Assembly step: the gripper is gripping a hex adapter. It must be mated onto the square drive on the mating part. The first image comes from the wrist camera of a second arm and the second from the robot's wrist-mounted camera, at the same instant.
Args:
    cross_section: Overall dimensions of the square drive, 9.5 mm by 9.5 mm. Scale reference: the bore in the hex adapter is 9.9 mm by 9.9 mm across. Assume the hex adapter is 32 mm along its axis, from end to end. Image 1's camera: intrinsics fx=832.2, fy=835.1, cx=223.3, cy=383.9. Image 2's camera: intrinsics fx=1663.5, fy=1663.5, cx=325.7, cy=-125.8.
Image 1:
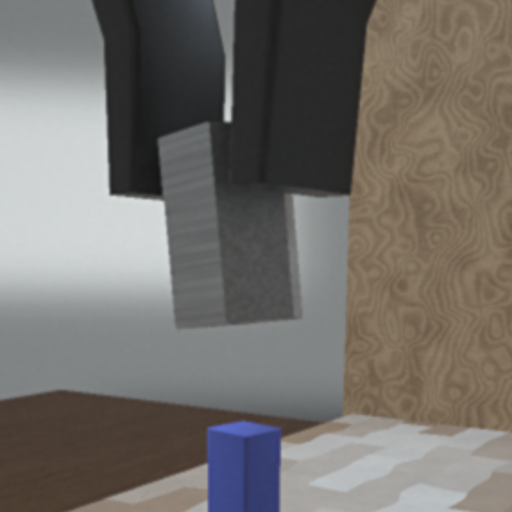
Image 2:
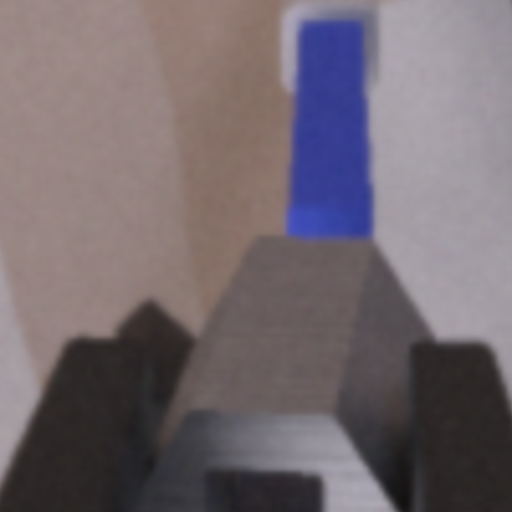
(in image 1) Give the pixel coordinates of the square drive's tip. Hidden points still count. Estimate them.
(244, 428)
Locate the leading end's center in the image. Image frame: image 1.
(240, 324)
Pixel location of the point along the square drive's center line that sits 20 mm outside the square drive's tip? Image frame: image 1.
(246, 313)
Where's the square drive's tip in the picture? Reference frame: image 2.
(330, 247)
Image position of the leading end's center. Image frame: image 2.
(318, 329)
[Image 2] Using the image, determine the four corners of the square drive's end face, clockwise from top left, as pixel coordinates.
(287, 207), (374, 208), (372, 287), (287, 286)
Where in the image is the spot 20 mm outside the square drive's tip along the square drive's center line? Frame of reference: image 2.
(330, 338)
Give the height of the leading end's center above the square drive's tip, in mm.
18.2 mm
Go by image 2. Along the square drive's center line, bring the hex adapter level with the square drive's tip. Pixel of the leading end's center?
(319, 246)
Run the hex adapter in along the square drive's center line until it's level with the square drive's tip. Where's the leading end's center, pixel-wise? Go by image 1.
(239, 427)
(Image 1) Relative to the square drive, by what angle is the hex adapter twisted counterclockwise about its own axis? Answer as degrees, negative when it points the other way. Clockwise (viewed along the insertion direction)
2
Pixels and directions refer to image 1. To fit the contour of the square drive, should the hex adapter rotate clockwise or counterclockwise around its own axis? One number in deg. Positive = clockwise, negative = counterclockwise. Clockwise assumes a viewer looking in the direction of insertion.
2
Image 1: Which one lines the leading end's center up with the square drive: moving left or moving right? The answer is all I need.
right
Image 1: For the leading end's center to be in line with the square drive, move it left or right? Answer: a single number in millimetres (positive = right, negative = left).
0.9
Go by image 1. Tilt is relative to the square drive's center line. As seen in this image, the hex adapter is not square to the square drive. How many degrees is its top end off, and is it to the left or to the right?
6 degrees, to the left
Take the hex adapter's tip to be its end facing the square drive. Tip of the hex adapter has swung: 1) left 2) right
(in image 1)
2
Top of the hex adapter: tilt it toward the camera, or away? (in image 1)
Toward
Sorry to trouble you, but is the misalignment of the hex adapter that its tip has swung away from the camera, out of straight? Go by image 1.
No
